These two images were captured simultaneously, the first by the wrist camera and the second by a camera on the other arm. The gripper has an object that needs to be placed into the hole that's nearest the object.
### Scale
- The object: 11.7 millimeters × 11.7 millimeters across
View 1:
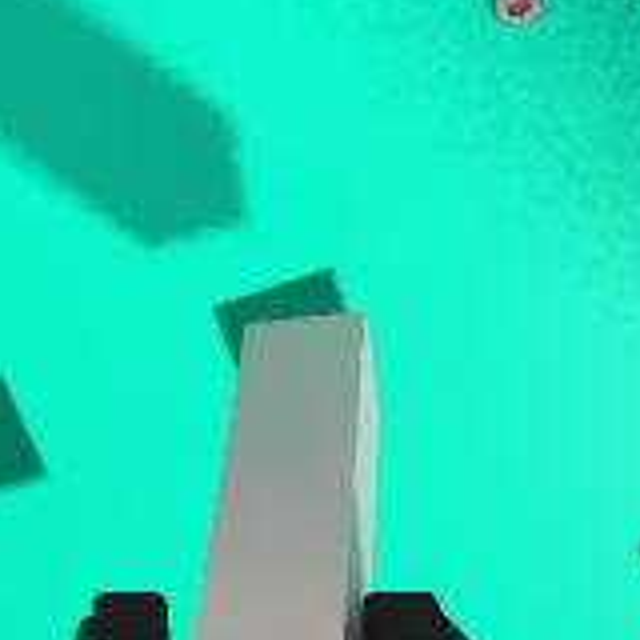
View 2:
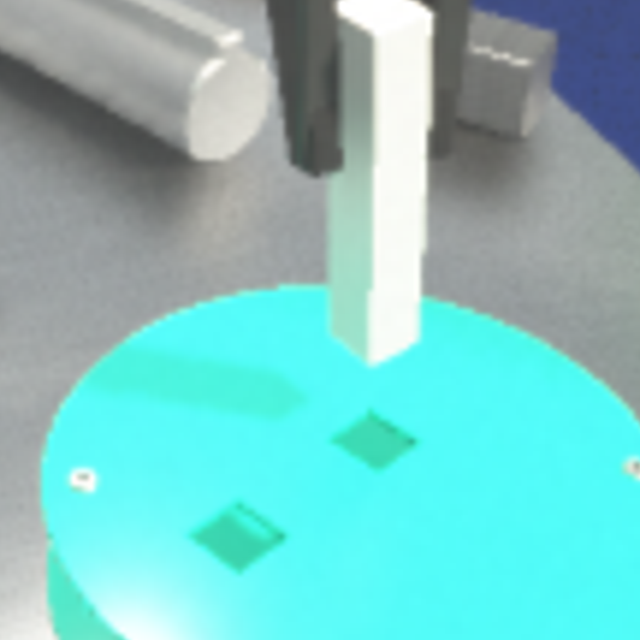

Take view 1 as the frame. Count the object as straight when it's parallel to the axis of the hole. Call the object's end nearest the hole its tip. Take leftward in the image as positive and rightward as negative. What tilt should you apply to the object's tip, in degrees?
6.5°
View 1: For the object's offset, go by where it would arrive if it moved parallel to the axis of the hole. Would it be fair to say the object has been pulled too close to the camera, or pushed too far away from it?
pulled
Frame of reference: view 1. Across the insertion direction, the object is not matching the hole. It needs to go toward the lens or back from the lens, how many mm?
Back from the lens, 6.5 mm.
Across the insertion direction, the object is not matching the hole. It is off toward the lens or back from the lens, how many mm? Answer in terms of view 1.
Toward the lens, 6.5 mm.
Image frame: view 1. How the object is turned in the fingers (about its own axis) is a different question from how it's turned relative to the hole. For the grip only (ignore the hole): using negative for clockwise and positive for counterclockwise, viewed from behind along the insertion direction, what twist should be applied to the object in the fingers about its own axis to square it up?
-10.7°
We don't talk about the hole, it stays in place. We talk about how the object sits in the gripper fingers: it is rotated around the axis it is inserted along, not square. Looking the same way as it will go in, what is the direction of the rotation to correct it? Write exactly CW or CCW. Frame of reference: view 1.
CW
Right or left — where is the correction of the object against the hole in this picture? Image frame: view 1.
Left
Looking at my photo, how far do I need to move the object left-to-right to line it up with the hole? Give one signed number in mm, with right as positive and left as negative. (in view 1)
-2.2 mm
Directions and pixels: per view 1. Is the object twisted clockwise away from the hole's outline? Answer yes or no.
Yes
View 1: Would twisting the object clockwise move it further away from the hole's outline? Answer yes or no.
Yes
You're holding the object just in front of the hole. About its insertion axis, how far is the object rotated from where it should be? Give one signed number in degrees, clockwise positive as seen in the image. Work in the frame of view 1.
+10.0°
